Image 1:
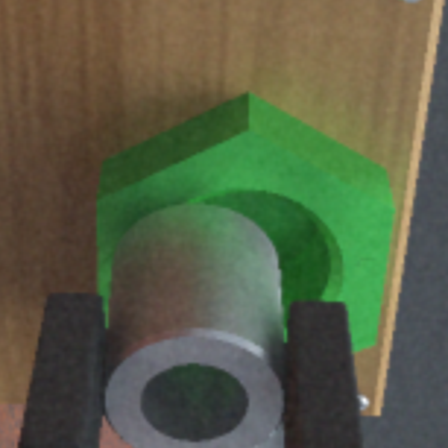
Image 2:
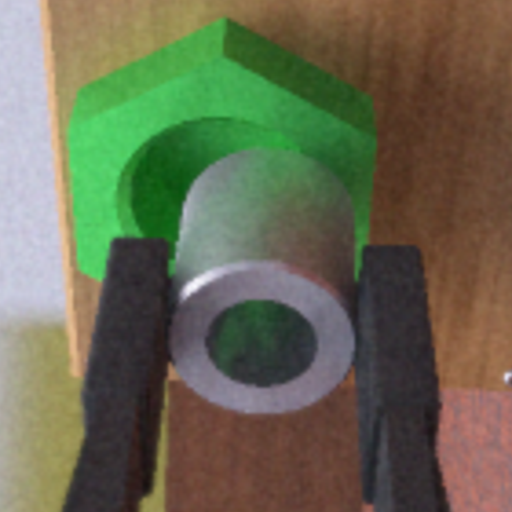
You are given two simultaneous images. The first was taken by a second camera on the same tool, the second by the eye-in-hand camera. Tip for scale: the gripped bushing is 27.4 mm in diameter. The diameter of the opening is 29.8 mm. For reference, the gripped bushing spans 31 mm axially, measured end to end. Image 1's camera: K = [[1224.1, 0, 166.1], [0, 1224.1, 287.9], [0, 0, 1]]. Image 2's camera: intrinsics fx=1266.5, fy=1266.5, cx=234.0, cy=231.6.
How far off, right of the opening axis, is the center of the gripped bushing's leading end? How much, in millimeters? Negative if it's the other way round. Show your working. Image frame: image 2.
Leading end at (268, 222), opening at (221, 207)
Gap along the axis ≈ 1.4 mm
Pushed straight in, it lands at (268, 216)
Its miss has a component of 48.0 px right
Scale that way ≈ 6.26 px/mm
Offset = 48.0 / 6.26 = 7.7 mm
Answer: 7.7
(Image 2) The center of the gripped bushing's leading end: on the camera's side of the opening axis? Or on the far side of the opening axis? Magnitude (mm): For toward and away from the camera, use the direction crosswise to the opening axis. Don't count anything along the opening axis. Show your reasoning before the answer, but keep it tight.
Image 2: leading end at (268, 222), opening at (221, 207)
Image 1: leading end at (195, 272), opening at (241, 275)
Let g be the gap along the axis, d the offset away from image 2's camera, and s the offset to the right in image 2
s ≈ 7.7 mm
In image 2 it looks 1.6 mm out along the axis: 0.58 g + 0.81 d - 0.03 s = 1.6
In image 1 it looks -0.7 mm out along the axis: 0.59 g - 0.81 d - 0.07 s = -0.7
Solving: g = 1.4 mm, d = 1.2 mm
Answer: Far side, 1.2 mm
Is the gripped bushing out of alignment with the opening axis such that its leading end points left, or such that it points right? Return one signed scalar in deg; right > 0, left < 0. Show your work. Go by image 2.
Leading end at (268, 222)
30 mm back along its center line: (261, 340)
If it were straight, that would be at (265, 347)
The difference has a component of 3.8 px left
At about 7.15 px/mm, that's 3.8 / 7.15 = 0.5 mm
Its rear end leans asin(0.5 / 30) = 1° that way, so its leading end points right
Answer: 1
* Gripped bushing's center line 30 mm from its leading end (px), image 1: (194, 399)
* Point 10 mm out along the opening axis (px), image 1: (241, 312)
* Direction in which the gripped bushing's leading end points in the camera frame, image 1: [0.02, -0.63, 0.78]
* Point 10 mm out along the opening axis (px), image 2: (218, 245)
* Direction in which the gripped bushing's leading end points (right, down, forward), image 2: [0.05, -0.56, 0.83]
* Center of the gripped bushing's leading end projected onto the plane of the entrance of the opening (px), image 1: (195, 267)
